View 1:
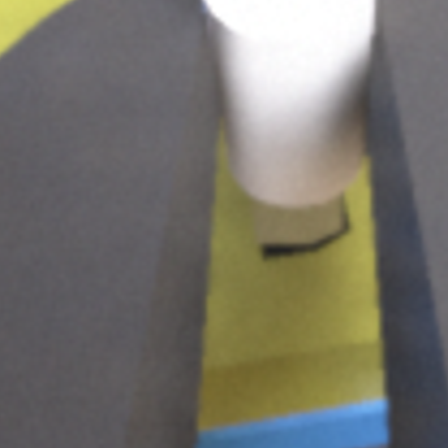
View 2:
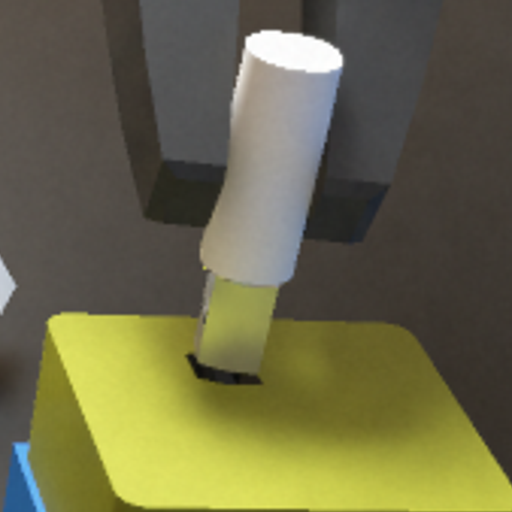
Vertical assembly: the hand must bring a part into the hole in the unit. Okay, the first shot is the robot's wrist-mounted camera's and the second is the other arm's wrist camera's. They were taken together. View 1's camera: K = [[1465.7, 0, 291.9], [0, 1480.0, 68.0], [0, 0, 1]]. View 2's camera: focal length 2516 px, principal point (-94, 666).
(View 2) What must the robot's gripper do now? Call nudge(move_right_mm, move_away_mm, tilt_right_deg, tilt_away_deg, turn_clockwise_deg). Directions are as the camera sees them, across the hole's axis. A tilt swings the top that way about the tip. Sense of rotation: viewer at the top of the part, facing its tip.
nudge(0.0, -0.1, -1, 0, -10)
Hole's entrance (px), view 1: (299, 206)
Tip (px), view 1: (299, 201)
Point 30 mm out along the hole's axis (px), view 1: (301, 36)
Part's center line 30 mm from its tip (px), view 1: (290, 29)
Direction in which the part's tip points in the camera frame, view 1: [0.03, 0.47, 0.88]
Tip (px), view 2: (224, 356)
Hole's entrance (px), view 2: (222, 367)
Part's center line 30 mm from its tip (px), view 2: (277, 123)
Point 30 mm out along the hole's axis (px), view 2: (269, 134)
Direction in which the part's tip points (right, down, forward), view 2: [-0.13, 0.82, 0.56]
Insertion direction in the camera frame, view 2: [-0.11, 0.82, 0.57]
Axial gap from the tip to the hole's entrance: 1.3 mm
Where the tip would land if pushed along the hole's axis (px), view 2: (222, 366)
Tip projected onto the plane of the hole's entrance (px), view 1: (299, 207)

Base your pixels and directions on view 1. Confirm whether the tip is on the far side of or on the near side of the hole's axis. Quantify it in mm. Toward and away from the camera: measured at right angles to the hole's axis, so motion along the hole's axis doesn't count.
Near side, 0.1 mm
